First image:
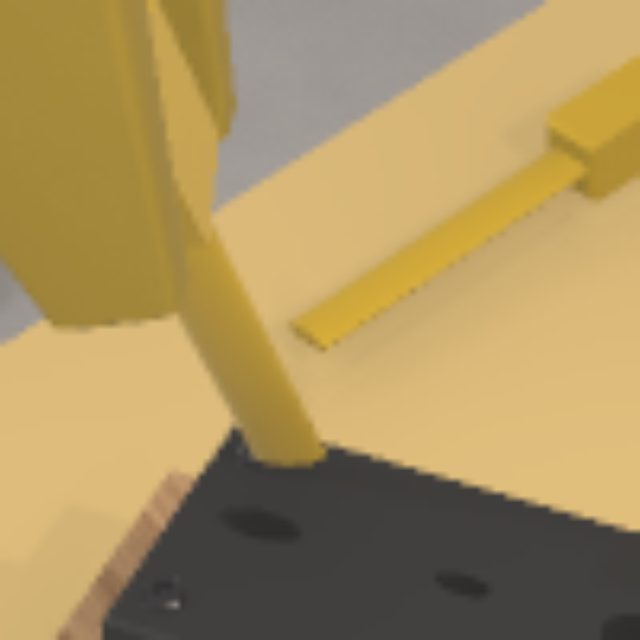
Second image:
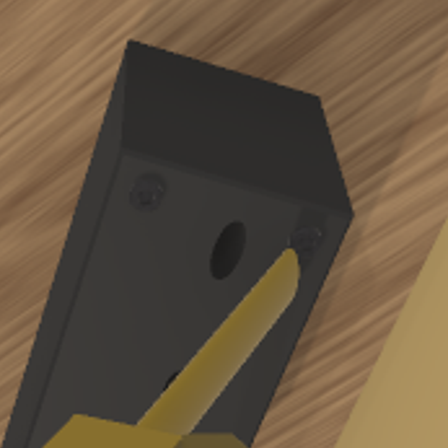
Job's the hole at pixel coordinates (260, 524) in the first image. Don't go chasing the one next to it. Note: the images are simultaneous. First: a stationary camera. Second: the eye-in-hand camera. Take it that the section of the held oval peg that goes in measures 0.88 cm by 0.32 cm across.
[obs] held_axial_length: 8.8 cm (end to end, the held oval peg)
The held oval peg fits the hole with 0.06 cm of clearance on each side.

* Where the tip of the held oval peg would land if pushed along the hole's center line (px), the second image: (286,266)
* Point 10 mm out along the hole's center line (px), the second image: (230,282)
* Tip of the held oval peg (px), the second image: (288,275)
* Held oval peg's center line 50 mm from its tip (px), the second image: (167,425)
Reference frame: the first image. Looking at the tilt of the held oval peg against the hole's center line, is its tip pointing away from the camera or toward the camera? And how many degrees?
Away, 20 degrees
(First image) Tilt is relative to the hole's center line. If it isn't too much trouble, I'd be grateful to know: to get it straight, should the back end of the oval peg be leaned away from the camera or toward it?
Away
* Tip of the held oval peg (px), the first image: (290,453)
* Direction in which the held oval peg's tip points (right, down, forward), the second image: [0.42, -0.42, 0.80]
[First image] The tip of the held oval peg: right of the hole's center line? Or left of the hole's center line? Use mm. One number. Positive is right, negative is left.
+4.4
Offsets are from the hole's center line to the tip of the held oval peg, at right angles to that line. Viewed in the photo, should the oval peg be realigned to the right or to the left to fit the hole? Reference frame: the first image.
Left
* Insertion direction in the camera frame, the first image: [0.00, 0.64, 0.77]
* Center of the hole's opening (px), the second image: (227,250)
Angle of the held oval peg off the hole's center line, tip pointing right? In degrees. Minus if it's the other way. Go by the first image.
+10
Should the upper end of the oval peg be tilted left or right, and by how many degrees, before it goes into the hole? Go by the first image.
Right, 10 degrees
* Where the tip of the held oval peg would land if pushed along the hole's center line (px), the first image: (292,472)
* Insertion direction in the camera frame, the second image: [0.06, -0.54, 0.84]
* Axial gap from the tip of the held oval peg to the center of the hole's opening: 3.0 mm
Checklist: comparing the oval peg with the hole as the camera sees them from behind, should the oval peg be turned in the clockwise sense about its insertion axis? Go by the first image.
Yes
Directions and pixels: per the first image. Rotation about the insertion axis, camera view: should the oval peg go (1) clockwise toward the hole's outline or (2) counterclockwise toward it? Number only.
1
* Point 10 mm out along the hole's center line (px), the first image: (252,464)
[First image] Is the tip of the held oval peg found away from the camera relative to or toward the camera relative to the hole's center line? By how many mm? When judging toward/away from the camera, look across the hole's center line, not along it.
Away, 8.0 mm
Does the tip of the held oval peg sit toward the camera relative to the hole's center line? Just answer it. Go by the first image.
No
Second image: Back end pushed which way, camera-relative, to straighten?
Away from the camera.
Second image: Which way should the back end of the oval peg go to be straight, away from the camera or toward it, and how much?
Away from the camera, 9 degrees.
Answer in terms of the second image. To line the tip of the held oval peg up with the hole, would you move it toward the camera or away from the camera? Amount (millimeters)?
Toward, 4.0 mm
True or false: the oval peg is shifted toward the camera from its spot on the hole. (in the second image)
False
